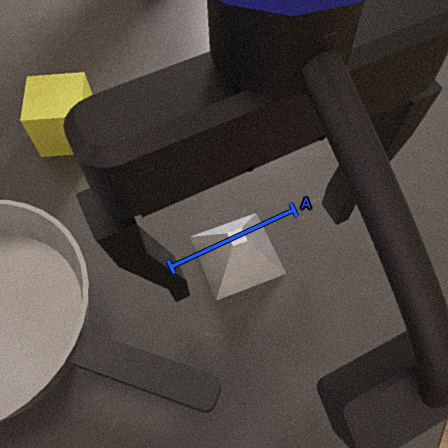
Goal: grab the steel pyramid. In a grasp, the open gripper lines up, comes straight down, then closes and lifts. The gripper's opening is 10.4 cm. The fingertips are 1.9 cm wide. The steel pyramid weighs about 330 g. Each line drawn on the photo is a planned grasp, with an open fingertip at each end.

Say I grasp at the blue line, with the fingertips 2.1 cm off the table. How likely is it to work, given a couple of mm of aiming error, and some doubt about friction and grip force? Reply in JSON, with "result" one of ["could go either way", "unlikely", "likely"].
{"result": "unlikely"}
